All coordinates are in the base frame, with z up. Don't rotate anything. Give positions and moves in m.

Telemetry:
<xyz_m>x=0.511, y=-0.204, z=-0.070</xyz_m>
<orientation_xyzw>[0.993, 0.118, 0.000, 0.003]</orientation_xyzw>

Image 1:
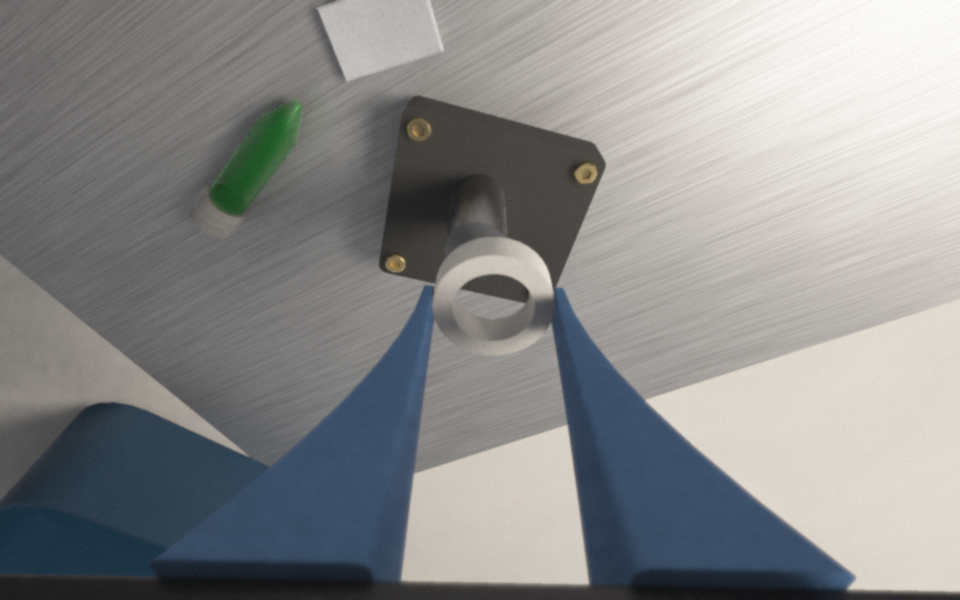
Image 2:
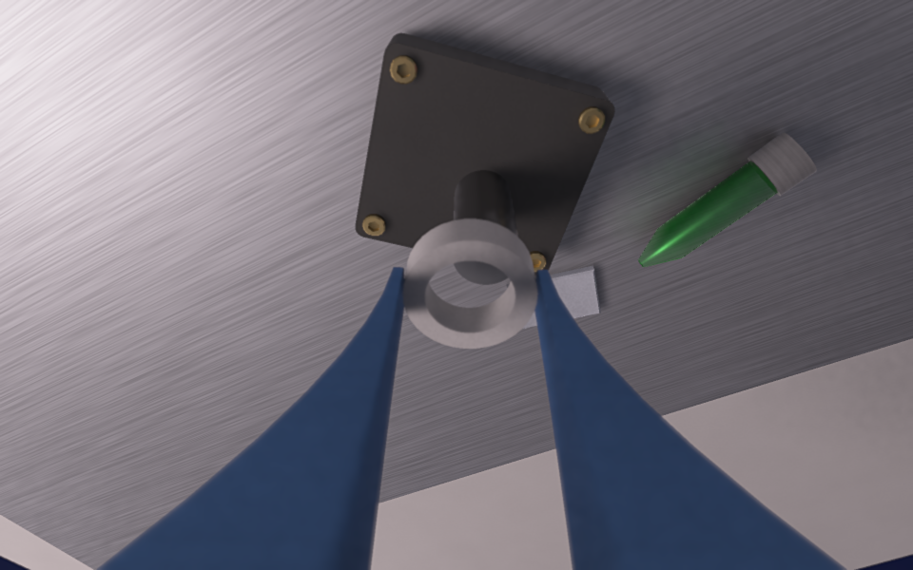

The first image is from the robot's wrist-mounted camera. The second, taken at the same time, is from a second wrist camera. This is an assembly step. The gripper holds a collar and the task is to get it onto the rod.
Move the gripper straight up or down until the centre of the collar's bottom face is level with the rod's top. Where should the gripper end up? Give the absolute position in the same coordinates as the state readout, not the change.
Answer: x=0.511, y=-0.204, z=-0.082
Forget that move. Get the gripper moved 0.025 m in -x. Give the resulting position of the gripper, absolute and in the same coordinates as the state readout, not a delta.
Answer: x=0.486, y=-0.204, z=-0.070
